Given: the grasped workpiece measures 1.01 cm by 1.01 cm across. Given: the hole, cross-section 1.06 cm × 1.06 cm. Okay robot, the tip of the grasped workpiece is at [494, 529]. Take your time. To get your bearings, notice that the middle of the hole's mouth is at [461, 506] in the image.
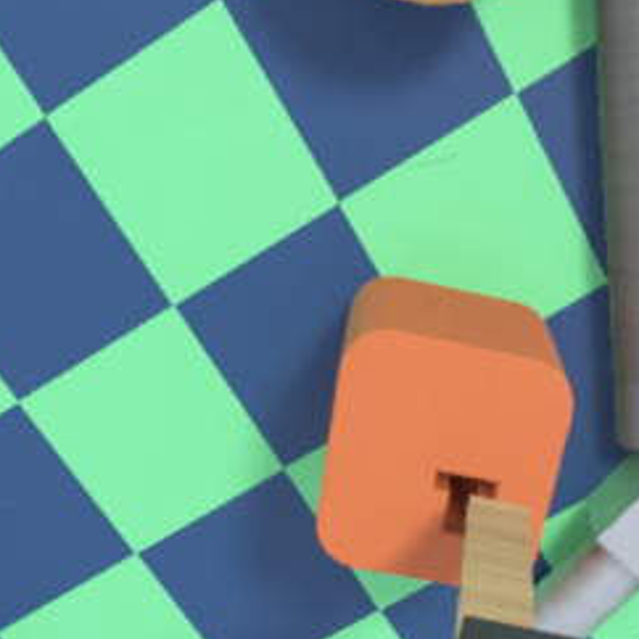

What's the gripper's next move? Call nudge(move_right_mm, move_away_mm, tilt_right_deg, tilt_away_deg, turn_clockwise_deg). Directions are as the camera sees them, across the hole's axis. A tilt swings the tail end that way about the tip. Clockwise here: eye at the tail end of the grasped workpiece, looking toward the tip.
nudge(-5.0, -1.4, 4, 1, 0)
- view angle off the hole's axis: 21°
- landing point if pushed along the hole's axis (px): [491, 510]
